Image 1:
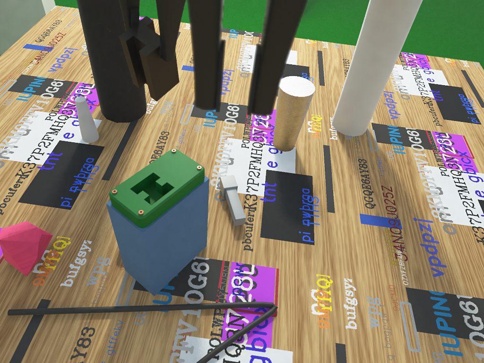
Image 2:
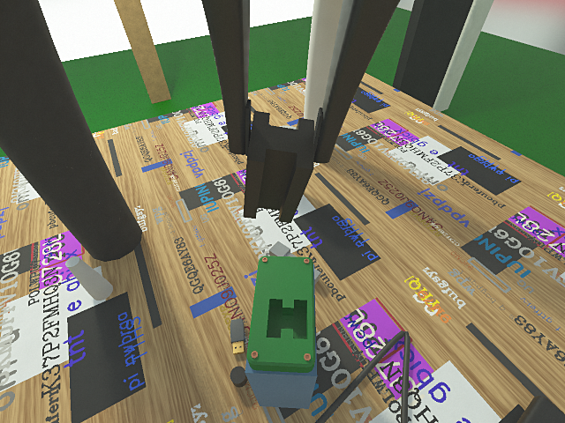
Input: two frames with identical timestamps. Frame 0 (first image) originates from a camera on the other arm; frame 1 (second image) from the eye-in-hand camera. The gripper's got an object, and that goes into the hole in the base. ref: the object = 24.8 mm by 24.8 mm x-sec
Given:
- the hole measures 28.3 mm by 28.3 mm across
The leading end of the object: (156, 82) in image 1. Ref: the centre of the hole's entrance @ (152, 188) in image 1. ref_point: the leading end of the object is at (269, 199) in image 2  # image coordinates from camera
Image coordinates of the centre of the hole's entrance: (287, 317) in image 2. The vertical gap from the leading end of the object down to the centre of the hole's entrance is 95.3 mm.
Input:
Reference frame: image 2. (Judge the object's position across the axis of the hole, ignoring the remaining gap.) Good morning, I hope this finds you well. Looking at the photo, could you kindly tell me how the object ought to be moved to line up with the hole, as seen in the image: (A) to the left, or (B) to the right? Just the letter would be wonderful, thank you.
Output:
B

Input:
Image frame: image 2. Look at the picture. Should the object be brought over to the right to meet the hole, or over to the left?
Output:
right

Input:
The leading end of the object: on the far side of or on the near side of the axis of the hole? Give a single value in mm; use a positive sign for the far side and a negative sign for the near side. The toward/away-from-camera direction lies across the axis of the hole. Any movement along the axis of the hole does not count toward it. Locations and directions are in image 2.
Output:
25

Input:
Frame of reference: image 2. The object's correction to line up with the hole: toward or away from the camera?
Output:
Toward

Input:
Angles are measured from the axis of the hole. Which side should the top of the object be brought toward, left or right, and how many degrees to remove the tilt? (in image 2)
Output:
Left, 9°

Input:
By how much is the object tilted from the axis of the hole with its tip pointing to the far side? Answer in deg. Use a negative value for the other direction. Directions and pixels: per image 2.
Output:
16

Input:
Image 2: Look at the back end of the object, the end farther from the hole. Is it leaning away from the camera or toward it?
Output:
Toward it

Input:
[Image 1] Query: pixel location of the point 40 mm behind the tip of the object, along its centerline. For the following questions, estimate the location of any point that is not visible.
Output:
(148, 44)

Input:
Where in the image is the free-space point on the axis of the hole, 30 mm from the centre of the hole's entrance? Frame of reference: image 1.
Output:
(149, 165)

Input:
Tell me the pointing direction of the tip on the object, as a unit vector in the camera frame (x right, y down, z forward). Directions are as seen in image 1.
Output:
[-0.06, 0.41, 0.91]

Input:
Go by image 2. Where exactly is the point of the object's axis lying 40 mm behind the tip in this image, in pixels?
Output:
(279, 151)

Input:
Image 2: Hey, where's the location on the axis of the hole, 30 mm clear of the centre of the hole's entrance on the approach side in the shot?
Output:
(287, 298)

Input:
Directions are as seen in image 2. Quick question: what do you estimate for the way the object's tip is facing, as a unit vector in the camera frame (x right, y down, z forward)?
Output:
[-0.15, 0.45, 0.88]

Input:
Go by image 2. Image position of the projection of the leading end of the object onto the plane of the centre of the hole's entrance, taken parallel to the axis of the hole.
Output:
(276, 286)

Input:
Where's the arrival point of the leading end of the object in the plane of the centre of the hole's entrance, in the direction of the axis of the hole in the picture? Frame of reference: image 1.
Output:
(164, 168)

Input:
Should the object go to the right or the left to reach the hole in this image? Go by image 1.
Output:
The left

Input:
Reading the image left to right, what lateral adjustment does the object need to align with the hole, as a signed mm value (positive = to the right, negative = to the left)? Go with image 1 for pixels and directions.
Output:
-13 mm
